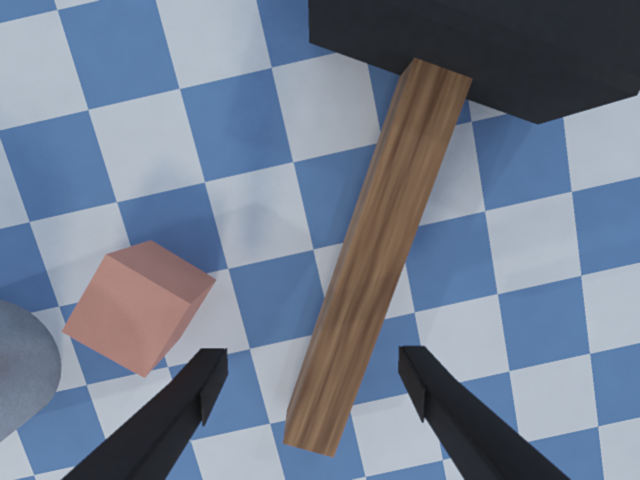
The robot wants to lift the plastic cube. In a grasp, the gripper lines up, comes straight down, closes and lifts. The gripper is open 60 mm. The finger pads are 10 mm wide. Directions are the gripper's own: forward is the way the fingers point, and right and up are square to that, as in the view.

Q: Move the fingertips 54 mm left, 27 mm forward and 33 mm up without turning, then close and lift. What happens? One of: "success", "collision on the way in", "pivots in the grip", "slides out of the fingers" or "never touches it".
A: slides out of the fingers

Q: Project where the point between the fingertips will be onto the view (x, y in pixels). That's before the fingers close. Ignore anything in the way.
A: (182, 254)

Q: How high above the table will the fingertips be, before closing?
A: 9 mm

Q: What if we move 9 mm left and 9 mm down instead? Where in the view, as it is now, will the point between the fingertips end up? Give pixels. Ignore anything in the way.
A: (288, 384)

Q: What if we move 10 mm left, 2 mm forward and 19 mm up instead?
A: (285, 306)

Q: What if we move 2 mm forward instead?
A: (312, 356)

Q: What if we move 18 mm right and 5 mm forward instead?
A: (361, 353)
